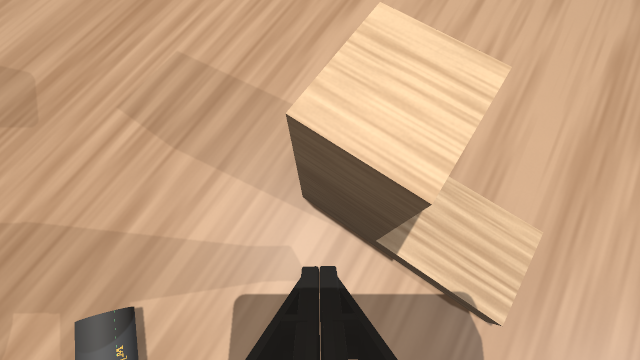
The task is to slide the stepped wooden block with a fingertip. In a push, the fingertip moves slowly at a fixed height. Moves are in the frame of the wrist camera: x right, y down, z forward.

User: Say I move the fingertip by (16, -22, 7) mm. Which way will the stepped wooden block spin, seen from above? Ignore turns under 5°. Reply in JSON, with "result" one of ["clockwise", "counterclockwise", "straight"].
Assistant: {"result": "straight"}
